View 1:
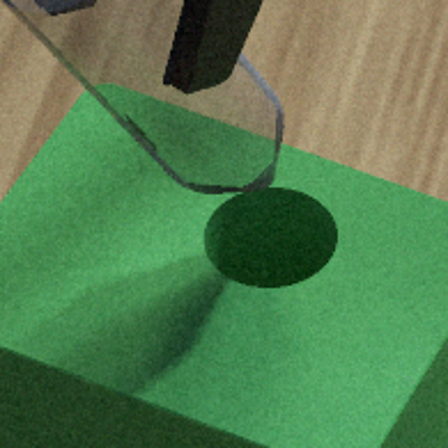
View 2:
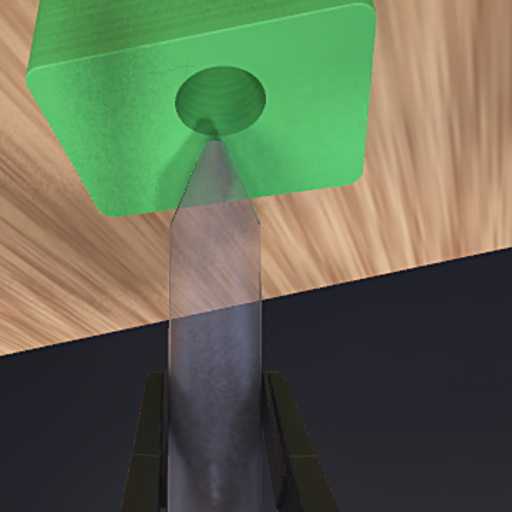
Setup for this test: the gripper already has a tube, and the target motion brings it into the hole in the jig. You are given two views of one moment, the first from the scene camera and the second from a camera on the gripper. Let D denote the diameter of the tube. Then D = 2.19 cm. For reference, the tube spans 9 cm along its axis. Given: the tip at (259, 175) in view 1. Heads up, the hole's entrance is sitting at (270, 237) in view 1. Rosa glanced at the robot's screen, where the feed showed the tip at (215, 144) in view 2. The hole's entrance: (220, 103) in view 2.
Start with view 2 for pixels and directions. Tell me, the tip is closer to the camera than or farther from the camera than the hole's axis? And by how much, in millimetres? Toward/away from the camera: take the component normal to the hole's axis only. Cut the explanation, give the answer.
Closer, 0.5 mm

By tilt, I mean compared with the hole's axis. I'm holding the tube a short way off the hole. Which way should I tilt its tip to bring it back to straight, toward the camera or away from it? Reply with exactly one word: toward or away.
away

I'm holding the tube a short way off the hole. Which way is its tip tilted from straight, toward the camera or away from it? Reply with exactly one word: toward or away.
toward
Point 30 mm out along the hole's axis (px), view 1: (260, 116)
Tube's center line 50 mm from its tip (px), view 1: (152, 55)
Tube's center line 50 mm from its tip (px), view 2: (214, 352)
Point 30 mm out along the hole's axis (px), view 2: (224, 198)
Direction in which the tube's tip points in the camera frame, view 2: [0.01, -1.00, 0.05]
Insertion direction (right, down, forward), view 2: [0.01, -0.88, 0.47]
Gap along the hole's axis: 14.1 mm
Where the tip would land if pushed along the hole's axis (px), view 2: (213, 102)
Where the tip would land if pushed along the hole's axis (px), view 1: (264, 231)

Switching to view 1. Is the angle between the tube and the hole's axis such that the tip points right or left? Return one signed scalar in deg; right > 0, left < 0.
17
